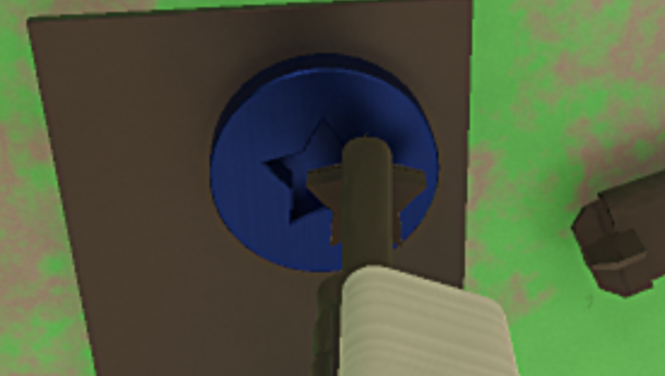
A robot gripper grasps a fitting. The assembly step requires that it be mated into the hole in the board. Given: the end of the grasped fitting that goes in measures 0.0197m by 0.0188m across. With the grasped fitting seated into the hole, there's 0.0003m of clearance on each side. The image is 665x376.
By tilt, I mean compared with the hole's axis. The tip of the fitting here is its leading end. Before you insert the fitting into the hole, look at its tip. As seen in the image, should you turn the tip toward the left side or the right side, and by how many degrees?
The left side, 6 degrees
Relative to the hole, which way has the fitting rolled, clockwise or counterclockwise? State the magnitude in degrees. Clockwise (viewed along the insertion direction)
2° clockwise
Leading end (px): x=366, y=176
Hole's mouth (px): x=325, y=176
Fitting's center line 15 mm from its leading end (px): x=366, y=220
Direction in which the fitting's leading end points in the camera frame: [0.00, -0.44, 0.90]
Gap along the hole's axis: 1 mm
